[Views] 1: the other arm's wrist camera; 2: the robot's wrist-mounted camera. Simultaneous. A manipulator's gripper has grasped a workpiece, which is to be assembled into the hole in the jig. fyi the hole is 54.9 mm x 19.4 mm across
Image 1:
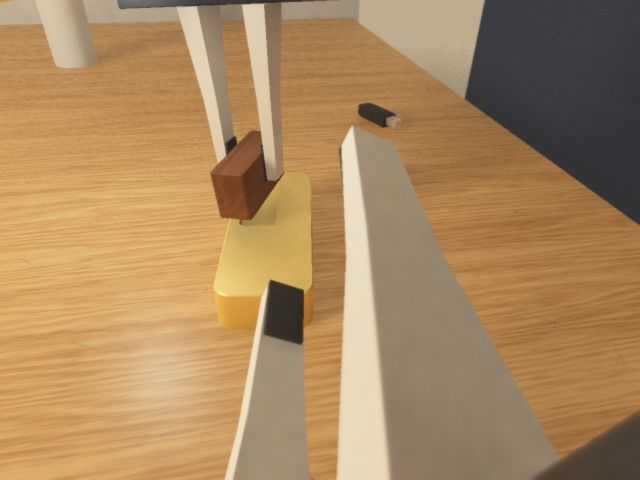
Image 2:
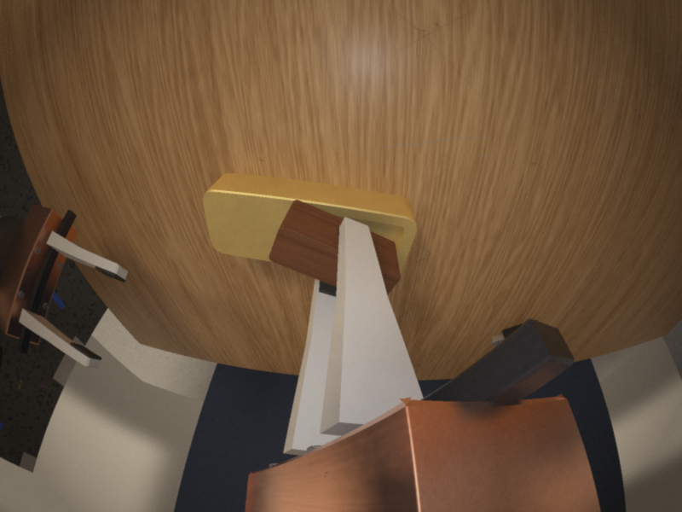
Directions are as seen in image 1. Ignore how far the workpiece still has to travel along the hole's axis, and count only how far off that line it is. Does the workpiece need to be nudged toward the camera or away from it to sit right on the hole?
Away from it
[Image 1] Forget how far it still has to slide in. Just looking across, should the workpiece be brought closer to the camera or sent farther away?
farther away
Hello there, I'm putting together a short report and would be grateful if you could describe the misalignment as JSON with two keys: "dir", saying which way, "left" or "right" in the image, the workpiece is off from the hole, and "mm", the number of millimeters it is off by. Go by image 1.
{"dir": "left", "mm": 3.4}
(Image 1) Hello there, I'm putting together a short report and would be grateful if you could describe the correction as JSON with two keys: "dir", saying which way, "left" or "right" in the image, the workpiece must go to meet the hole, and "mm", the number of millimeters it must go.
{"dir": "right", "mm": 3.4}
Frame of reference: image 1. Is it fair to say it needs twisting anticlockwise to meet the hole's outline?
Yes
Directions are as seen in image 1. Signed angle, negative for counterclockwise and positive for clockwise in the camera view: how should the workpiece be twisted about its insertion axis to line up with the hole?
-17°
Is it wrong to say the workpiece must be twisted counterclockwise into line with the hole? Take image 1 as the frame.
No
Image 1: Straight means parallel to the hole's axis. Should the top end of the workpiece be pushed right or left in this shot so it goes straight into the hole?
Right.
